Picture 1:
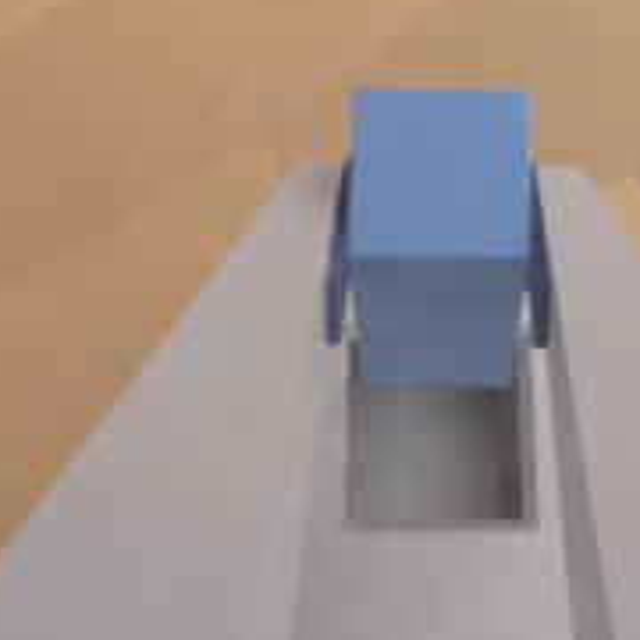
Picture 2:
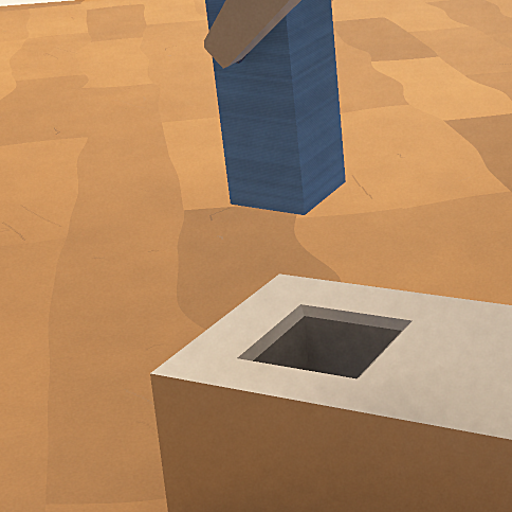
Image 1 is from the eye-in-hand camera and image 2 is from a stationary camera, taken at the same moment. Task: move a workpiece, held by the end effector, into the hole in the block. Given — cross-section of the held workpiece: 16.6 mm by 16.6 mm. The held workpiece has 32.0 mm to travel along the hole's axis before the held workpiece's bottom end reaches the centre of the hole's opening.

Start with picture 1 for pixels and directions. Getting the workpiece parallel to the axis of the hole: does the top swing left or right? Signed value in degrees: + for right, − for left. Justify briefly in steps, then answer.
Leading end at [437, 314]
30 mm back along its center line: [438, 231]
If it were straight, that would be at [461, 225]
The difference has a component of 22.3 px left
At about 9.76 px/mm, that's 22.3 / 9.76 = 2.3 mm
Its top leans asin(2.3 / 30) = 4° that way, so its leading end points right
Answer: 4

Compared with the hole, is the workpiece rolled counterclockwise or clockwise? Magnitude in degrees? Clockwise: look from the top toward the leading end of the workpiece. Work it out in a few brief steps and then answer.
Across its leading end, its midline runs from [367, 313] to [507, 316]
Matched to the hole, that would run from [367, 315] to [507, 314]
So it's rolled about 2° clockwise
Answer: 2° clockwise

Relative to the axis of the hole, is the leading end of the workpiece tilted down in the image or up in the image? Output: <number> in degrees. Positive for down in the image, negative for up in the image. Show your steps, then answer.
Leading end at [437, 314]
30 mm back along its center line: [438, 231]
If it were straight, that would be at [461, 225]
The difference has a component of 6.6 px down in the image
At about 9.4 px/mm, that's 6.6 / 9.4 = 0.7 mm
Its top leans asin(0.7 / 30) = 1° that way, so its leading end points up in the image
Answer: -1

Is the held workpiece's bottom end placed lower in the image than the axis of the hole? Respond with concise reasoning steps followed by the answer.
Leading end at [437, 314], hole at [434, 424]
Gap along the axis ≈ 32.0 mm
Pushed straight in, it lands at [418, 386]
Its miss has a component of 37.6 px up in the image
Scale that way ≈ 7.57 px/mm
Offset = 37.6 / 7.57 = 5.0 mm
Answer: no
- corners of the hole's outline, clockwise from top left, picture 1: [348, 335], [518, 338], [525, 517], [345, 516]
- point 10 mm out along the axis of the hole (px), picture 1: [440, 405]
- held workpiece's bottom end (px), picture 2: [289, 193]
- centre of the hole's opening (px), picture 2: [327, 339]
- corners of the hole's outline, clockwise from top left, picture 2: [248, 355], [303, 308], [401, 323], [353, 373]
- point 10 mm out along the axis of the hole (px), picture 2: [324, 294]
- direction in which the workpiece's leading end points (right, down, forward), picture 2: [0.05, 0.92, 0.40]
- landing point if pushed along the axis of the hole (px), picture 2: [300, 340]

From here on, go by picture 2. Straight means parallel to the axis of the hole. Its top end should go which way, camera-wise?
Away from the camera.

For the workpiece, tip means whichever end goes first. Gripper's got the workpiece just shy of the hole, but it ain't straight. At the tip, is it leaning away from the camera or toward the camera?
Away
